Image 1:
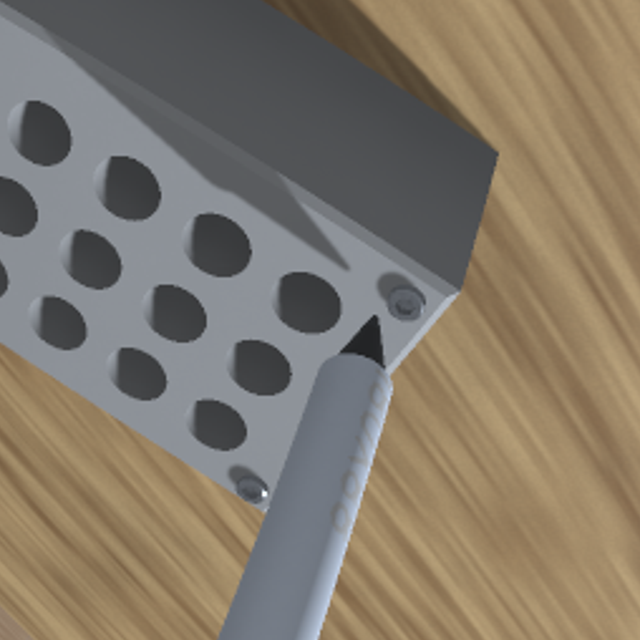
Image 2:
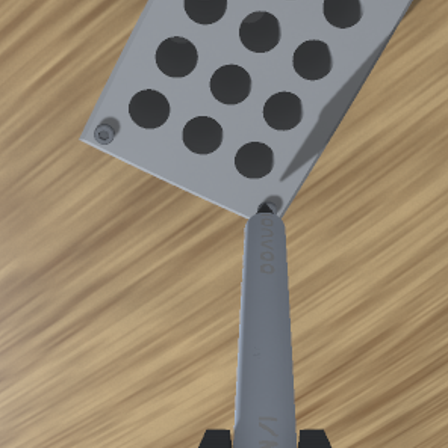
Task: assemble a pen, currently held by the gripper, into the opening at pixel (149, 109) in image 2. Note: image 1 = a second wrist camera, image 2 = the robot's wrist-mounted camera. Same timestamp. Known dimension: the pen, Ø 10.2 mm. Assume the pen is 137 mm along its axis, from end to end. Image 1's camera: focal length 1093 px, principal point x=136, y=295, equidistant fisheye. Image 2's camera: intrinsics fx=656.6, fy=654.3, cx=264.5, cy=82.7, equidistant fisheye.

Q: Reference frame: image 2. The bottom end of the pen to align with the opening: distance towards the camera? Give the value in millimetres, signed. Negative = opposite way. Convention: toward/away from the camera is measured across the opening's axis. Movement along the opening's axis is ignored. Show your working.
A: Image 2: leading end at x=265, y=204, opening at x=149, y=109
Image 1: leading end at x=375, y=317, opening at x=215, y=425
Let g be the gap along the axis, d the offset away from image 2's camera, and s the offset to the right in image 2
s ≈ 29.8 mm
In image 2 it looks 18.0 mm out along the axis: 0.32 g + 0.91 d - 0.26 s = 18.0
In image 1 it looks -24.0 mm out along the axis: 0.71 g - 0.28 d - 0.65 s = -24.0
Solving: g = 4.1 mm, d = 26.9 mm
Answer: 26.9
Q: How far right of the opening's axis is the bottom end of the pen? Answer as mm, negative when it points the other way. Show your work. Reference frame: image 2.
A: Leading end at x=265, y=204, opening at x=149, y=109
Gap along the axis ≈ 4.1 mm
Pushed straight in, it lands at x=263, y=198
Its miss has a component of 111.6 px right
Scale that way ≈ 3.74 px/mm
Offset = 111.6 / 3.74 = 29.8 mm
Answer: 29.8
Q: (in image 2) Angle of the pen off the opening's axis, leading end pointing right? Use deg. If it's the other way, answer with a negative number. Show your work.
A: Leading end at x=265, y=204
50 mm back along its center line: x=265, y=318
If it were straight, that would be at x=288, y=311
The difference has a component of 23.2 px left
At about 4.91 px/mm, that's 23.2 / 4.91 = 4.7 mm
Its tail end leans asin(4.7 / 50) = 5° that way, so its leading end points right
Answer: 5
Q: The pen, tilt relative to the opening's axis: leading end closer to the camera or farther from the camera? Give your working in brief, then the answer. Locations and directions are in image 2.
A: If it were straight, the pen would be seen about 27° from end-on
It's seen about 28° from end-on
Its tail end leans 28 - 27 = 1° farther from the camera, so its leading end points closer to the camera
Answer: closer
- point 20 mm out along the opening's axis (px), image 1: x=171, y=505
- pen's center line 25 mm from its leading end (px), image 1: x=335, y=444
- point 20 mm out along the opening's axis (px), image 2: x=143, y=135
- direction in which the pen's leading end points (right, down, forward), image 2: [0.00, -0.30, 0.95]
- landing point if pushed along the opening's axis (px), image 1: x=381, y=302
